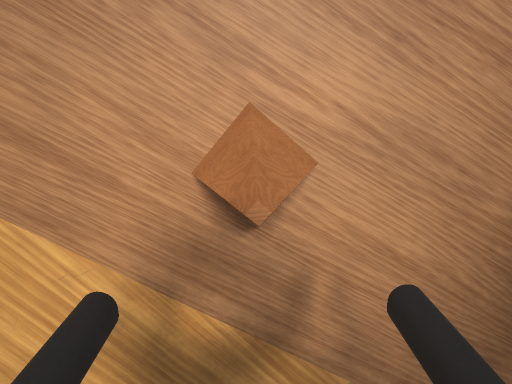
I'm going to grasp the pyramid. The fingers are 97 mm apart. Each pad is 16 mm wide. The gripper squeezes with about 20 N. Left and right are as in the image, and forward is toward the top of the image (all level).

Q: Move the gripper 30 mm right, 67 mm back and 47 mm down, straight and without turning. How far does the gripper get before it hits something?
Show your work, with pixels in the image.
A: Path of the gripper's tip: (253, 305) to (306, 354)
Height above the table: 105 mm to 58 mm
Nothing is in the way.
Answer: All the way
